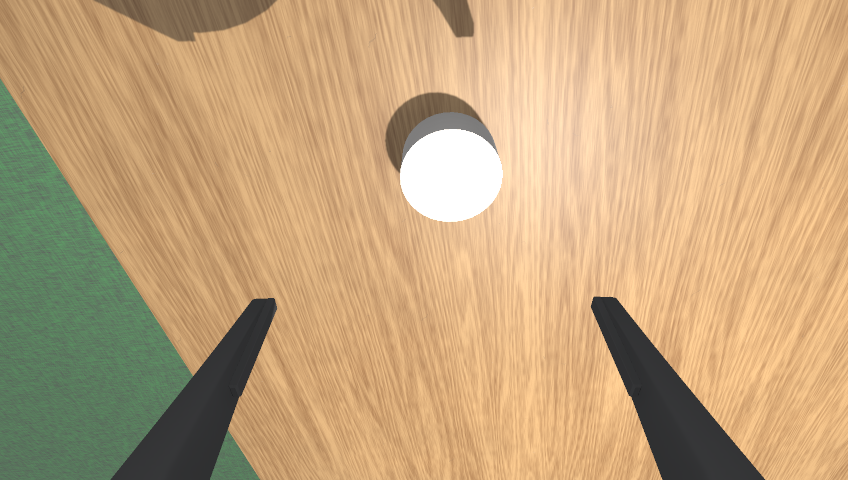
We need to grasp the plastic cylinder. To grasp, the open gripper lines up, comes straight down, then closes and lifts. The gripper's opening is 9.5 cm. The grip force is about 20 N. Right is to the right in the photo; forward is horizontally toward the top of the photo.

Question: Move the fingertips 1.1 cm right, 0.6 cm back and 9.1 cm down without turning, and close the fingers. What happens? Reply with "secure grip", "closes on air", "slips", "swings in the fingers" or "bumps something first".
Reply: closes on air

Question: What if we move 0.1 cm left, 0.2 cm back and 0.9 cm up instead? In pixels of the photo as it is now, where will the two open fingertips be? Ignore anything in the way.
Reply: (265, 328) and (595, 326)

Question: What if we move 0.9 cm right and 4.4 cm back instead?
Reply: (323, 395) and (590, 395)

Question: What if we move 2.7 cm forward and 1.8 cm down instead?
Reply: (277, 196) and (592, 193)

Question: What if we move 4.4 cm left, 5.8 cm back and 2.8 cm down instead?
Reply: (217, 358) and (439, 358)

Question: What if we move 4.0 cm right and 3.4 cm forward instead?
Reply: (407, 206) and (777, 203)

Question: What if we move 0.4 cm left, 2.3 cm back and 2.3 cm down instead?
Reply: (294, 308) and (549, 306)

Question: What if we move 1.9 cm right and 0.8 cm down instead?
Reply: (343, 286) and (645, 285)
